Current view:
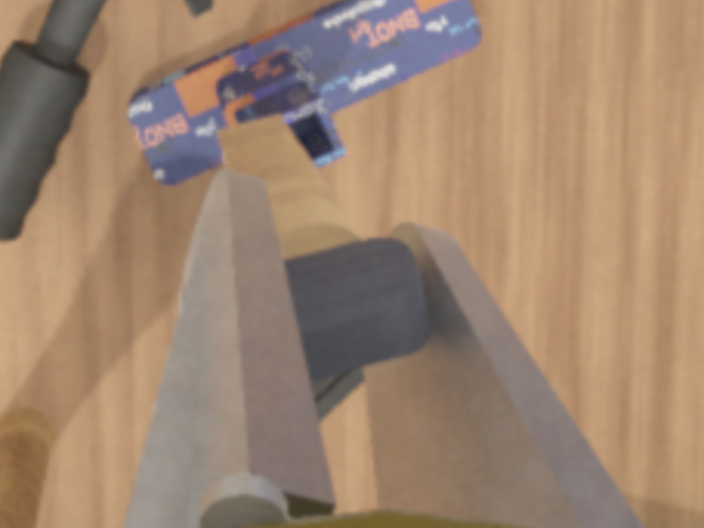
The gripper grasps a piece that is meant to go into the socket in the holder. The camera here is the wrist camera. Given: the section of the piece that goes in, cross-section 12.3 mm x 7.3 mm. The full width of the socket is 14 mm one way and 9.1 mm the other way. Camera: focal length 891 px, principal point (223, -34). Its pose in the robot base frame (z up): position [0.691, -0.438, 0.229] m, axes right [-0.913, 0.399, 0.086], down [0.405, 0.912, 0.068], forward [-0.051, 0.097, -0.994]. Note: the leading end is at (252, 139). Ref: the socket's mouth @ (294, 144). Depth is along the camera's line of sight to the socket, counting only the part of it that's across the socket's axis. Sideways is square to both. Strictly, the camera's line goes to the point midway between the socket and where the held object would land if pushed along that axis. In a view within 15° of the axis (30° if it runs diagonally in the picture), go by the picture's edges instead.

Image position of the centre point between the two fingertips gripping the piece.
(309, 233)
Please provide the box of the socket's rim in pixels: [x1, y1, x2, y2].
[253, 110, 335, 179]
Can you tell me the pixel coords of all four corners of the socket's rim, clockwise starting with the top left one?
(253, 139), (317, 110), (335, 150), (271, 179)
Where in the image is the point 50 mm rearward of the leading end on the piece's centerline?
(296, 237)
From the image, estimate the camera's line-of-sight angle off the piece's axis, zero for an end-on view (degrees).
16°
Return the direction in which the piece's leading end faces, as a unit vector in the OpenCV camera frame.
[-0.09, -0.07, 0.99]
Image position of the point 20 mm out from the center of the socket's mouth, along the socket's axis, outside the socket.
(313, 174)
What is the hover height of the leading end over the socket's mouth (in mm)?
9.2 mm
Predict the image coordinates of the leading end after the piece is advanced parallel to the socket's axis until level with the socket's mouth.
(247, 127)
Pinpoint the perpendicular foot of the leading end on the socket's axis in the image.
(302, 157)
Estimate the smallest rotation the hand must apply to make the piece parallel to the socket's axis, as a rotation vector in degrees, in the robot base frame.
[0, 0, 0]
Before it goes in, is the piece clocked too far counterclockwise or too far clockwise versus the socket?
clockwise
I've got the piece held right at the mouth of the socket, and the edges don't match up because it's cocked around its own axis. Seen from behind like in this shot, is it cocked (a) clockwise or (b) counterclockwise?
a
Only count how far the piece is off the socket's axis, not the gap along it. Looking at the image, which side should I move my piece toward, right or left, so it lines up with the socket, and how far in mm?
Right, 6.8 mm
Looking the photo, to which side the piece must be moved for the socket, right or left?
Right
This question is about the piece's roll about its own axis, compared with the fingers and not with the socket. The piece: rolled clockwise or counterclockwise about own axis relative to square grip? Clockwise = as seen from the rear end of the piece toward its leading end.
Counterclockwise
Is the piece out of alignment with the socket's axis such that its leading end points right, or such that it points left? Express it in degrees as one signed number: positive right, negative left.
0
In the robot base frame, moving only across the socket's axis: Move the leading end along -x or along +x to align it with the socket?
-x
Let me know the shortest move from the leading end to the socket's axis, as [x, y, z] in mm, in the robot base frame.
[-7.3, 7.2, 0.0]
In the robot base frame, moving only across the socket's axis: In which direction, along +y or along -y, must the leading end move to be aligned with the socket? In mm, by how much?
+y, 7.2 mm
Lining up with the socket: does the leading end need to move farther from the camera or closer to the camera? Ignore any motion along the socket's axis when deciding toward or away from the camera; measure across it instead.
Farther
